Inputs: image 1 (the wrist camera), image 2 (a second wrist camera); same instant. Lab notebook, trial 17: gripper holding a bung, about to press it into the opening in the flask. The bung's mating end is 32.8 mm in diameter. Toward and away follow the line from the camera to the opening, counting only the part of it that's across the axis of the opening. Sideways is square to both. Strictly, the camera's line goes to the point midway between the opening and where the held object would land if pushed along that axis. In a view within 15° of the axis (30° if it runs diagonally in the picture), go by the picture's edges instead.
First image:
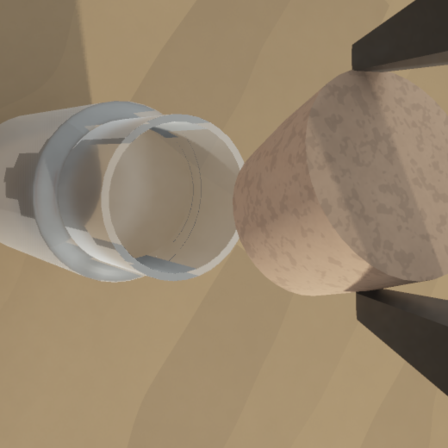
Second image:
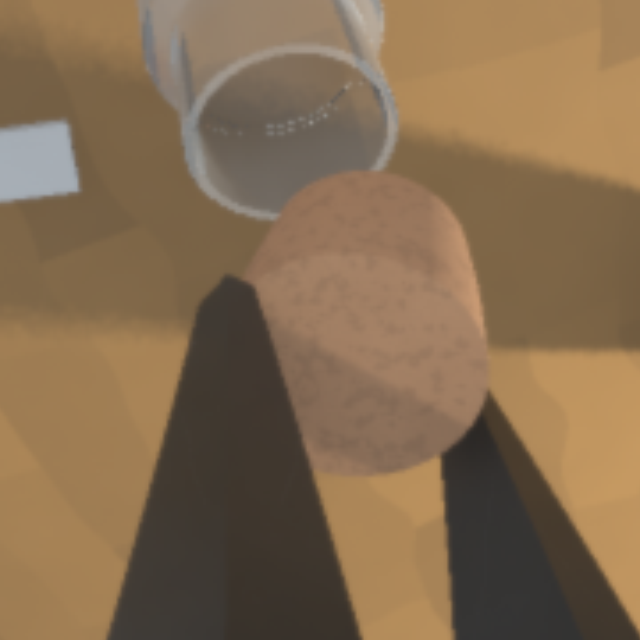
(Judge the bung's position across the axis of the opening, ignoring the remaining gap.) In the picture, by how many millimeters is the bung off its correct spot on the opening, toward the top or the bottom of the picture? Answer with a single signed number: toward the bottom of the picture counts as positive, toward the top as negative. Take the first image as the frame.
+1 mm

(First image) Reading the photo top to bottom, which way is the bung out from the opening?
Toward the bottom

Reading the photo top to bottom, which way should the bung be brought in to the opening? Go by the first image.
Toward the top

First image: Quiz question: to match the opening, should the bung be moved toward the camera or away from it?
Toward it

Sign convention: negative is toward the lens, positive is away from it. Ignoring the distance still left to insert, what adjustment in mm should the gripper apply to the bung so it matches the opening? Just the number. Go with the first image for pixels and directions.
-7

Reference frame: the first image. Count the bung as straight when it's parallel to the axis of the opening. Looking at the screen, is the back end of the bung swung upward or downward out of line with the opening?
upward

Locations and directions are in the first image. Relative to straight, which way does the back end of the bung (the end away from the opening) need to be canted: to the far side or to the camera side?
Far side

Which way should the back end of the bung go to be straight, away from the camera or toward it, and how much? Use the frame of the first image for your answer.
Away from the camera, 3 degrees.
